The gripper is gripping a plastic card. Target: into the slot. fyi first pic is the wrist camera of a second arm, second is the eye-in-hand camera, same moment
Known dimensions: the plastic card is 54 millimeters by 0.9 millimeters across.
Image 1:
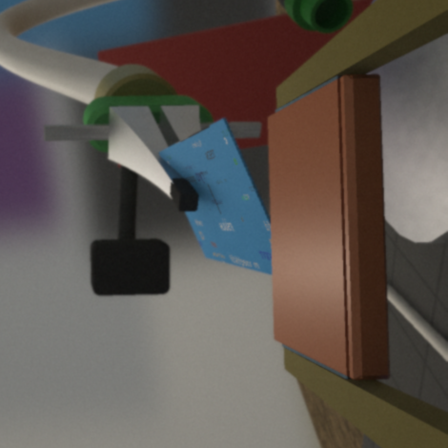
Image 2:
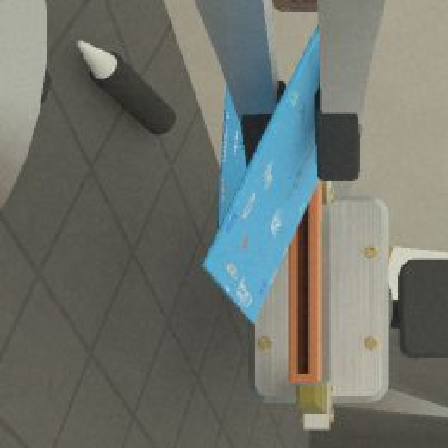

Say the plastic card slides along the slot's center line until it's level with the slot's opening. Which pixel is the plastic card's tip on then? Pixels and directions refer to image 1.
(284, 195)
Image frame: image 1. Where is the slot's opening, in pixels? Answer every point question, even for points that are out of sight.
(283, 227)
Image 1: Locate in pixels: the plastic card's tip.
(260, 199)
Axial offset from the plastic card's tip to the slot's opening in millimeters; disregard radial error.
16.1 mm
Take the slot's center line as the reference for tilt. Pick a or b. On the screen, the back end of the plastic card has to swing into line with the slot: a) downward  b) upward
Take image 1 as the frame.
a
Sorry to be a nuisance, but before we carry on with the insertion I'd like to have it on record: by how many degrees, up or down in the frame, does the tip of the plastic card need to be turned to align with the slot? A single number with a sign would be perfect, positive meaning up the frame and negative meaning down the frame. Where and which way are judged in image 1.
+2°
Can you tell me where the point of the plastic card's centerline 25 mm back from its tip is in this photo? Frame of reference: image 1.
(230, 201)
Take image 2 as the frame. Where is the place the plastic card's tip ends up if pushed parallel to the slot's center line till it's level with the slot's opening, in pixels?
(302, 231)
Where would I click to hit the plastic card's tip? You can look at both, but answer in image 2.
(298, 220)
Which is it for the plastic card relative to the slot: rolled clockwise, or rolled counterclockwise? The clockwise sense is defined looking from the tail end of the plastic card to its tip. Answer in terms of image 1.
clockwise
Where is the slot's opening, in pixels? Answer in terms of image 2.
(303, 263)
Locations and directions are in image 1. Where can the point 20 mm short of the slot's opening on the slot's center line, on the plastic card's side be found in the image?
(255, 228)
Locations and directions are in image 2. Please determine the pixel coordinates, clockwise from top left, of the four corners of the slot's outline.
(298, 157), (309, 157), (308, 373), (297, 373)
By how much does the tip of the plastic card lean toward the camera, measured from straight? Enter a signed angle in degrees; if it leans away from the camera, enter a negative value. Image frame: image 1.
-2°
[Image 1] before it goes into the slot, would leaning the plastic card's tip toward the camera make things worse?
no
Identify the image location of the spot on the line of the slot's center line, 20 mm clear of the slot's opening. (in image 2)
(299, 253)
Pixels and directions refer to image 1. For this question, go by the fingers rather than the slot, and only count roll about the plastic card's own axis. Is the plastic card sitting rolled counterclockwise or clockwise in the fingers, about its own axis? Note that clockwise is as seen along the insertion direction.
clockwise
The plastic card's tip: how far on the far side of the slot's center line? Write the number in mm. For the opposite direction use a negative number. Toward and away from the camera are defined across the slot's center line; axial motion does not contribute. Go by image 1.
0.9
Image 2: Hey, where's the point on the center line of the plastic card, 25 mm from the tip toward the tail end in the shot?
(296, 195)
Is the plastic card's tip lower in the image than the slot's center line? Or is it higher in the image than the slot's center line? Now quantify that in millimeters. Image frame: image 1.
higher, 8.5 mm
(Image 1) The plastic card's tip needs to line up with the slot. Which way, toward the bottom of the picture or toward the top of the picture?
down
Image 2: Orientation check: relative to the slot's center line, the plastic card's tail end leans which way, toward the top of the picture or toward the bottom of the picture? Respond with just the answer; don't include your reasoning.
up
